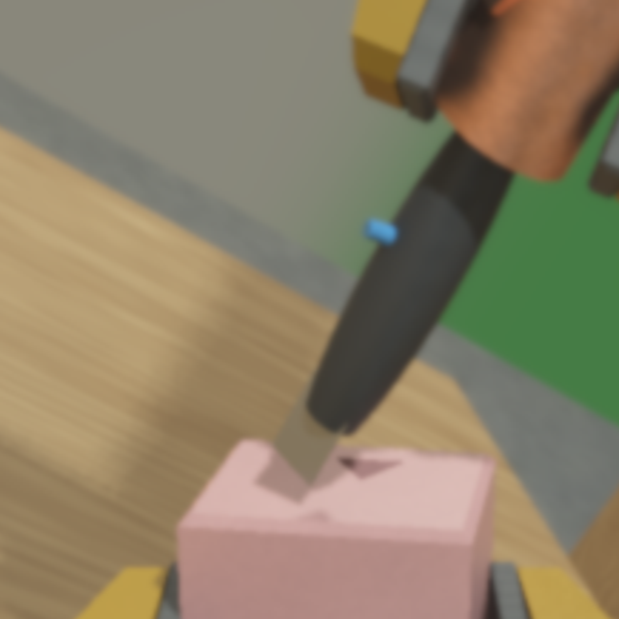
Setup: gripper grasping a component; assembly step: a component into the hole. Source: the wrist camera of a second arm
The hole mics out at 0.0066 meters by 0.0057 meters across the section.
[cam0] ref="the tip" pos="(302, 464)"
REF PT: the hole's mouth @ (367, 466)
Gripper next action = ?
Tilt the component's tail end 26.6 deg to the left and 14.4 deg away from the viewer, pivoting on its tip. Turn it 27.3 deg clockwise, as seen from its tail end. Move the component 5.7 mm to the right and 9.5 mm away from the viewer. Then push it straight in.
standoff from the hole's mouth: 3.5 mm
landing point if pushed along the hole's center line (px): (303, 503)
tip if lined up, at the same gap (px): (367, 429)
